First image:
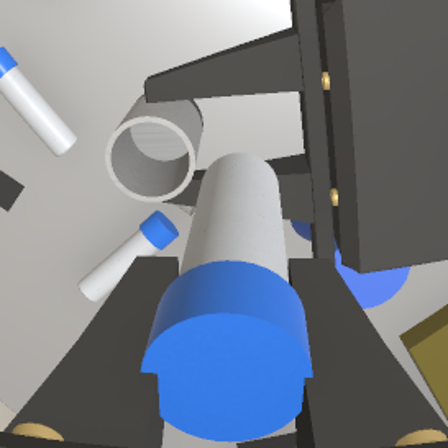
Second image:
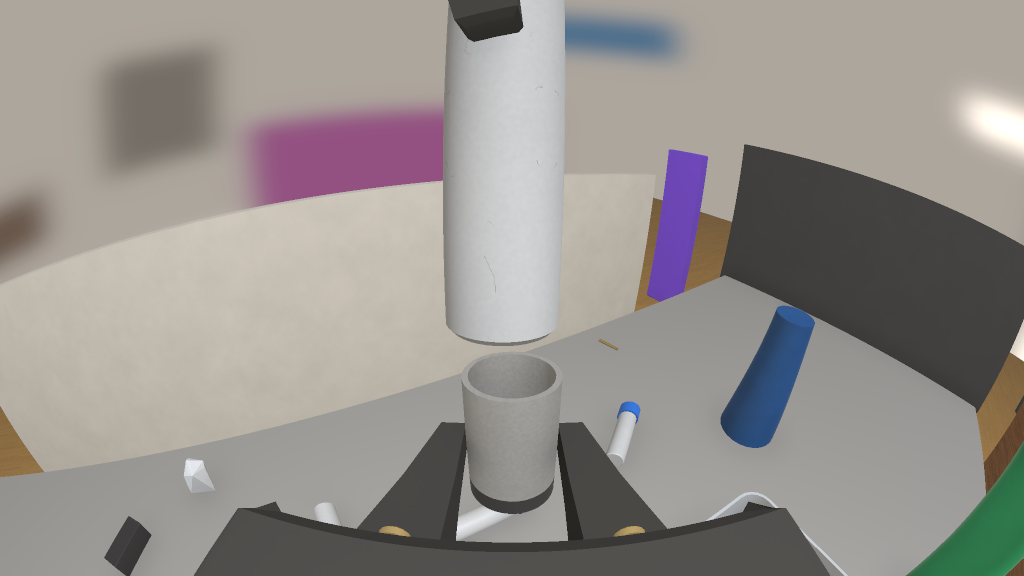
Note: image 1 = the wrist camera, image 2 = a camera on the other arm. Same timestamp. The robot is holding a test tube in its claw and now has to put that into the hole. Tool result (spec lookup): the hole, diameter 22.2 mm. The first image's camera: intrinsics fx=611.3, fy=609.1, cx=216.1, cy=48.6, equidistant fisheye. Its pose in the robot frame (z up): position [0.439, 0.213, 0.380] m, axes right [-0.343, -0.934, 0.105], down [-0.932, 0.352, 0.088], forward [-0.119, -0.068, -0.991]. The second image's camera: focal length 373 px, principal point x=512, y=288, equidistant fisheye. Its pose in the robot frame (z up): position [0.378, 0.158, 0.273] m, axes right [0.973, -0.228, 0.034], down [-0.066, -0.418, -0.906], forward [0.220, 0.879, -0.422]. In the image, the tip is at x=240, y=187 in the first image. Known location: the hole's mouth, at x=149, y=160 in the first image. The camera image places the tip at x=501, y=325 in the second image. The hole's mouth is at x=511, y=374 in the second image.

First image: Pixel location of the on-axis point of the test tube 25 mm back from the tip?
x=237, y=230
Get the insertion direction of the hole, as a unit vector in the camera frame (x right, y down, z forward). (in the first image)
[0.03, -0.14, 0.99]
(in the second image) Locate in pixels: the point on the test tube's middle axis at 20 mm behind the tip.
x=503, y=202
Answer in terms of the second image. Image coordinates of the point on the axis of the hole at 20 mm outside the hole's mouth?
x=512, y=298
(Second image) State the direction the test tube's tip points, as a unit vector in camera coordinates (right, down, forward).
[-0.02, 0.96, 0.27]
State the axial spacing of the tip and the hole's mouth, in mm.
23.6
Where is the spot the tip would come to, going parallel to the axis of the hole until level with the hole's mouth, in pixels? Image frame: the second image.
x=503, y=437
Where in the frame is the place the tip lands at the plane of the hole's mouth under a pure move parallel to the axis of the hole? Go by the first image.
x=239, y=157
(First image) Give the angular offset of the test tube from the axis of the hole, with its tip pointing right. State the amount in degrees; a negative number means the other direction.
1.6
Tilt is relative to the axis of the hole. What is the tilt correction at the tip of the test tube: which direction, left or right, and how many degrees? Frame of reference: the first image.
Left, 1.6°
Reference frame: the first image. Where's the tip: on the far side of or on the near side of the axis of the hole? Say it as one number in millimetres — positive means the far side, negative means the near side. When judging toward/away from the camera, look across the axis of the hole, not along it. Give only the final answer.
-6.4
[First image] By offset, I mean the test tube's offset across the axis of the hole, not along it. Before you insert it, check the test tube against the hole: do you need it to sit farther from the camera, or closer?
Farther
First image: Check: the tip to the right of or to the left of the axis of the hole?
Right
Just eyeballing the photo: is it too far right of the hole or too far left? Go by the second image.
It's too far left.
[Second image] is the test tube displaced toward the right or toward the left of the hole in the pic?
toward the left
